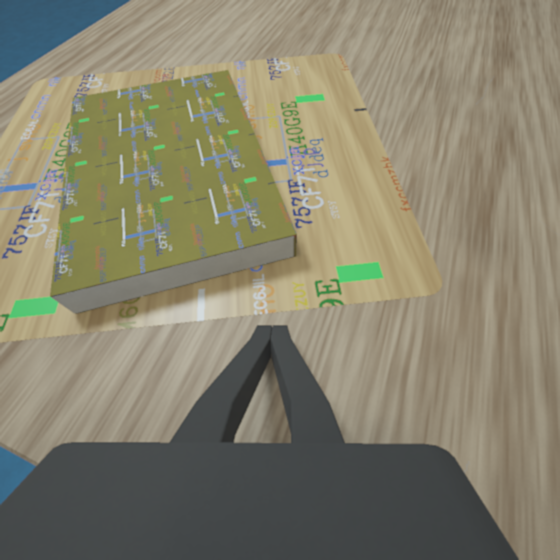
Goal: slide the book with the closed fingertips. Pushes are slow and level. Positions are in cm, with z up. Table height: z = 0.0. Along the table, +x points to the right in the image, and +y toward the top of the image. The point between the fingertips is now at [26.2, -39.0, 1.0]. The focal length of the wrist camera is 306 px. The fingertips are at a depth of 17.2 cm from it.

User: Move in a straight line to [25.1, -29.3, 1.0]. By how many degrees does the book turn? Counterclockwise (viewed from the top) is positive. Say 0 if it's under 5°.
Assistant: 12
